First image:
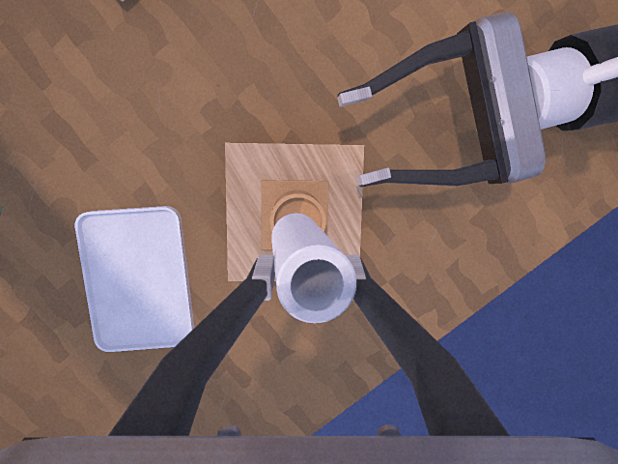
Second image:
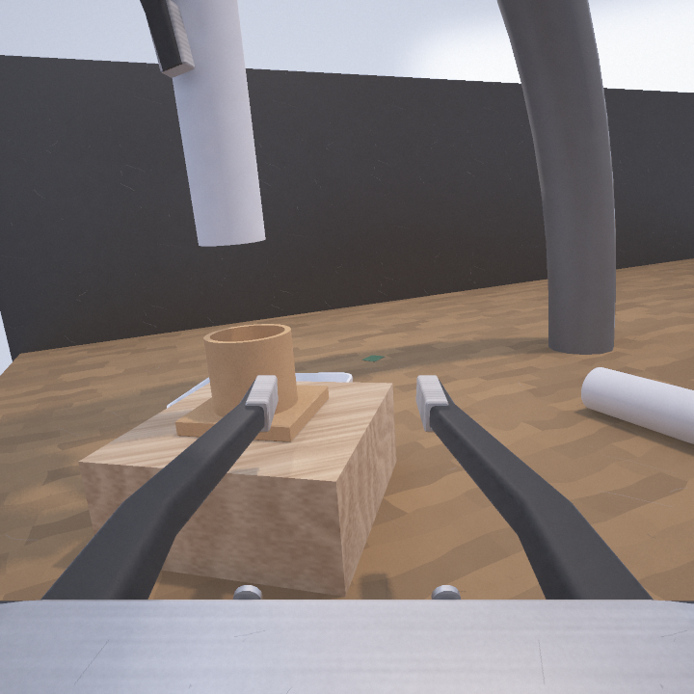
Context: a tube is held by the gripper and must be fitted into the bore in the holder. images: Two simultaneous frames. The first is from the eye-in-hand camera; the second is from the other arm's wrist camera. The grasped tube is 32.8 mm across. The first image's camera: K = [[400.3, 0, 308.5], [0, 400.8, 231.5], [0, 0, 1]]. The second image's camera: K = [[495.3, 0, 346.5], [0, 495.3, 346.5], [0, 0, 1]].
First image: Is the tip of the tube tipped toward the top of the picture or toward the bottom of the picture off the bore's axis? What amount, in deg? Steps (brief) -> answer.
Tip at [295, 237]
50 mm back along its center line: [302, 253]
If it were straight, that would be at [297, 254]
The difference has a component of 1.3 px toward the top of the picture
At about 1.76 px/mm, that's 1.3 / 1.76 = 0.7 mm
Its rear end leans asin(0.7 / 50) = 1° that way, so its tip points toward the bottom of the picture
Answer: down, 1°

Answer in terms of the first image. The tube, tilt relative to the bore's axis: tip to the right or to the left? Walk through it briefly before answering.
Tip at [295, 237]
50 mm back along its center line: [302, 253]
If it were straight, that would be at [297, 254]
The difference has a component of 5.5 px to the right
At about 1.81 px/mm, that's 5.5 / 1.81 = 3.0 mm
Its rear end leans asin(3.0 / 50) = 3° that way, so its tip points to the left
Answer: left

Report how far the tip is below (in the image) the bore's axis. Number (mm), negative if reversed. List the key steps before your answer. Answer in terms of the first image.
Tip at [295, 237], bore at [298, 221]
Gap along the axis ≈ 45.8 mm
Pushed straight in, it lands at [295, 226]
Its miss has a component of 4.6 px toward the bottom of the picture
Scale that way ≈ 1.26 px/mm
Offset = 4.6 / 1.26 = 3.7 mm
Answer: 3.7
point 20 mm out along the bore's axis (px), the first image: [298, 225]
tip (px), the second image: [232, 242]
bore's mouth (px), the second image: [247, 332]
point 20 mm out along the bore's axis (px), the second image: [243, 294]
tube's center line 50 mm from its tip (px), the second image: [217, 133]
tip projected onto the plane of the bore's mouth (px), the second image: [243, 331]
